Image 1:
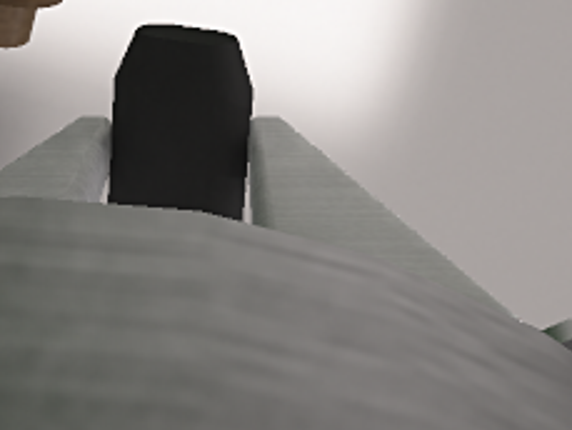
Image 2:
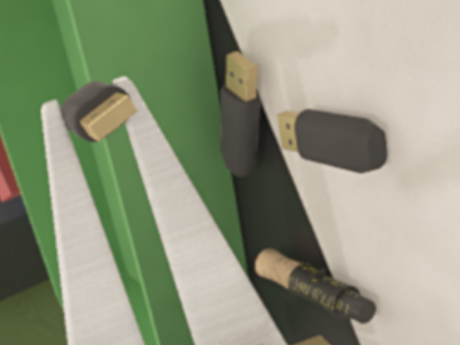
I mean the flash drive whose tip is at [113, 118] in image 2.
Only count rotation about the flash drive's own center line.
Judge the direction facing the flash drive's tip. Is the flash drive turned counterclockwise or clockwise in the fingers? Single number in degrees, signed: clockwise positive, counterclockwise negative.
-17.5
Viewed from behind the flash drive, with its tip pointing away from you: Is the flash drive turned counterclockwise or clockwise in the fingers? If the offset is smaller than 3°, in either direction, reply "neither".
clockwise
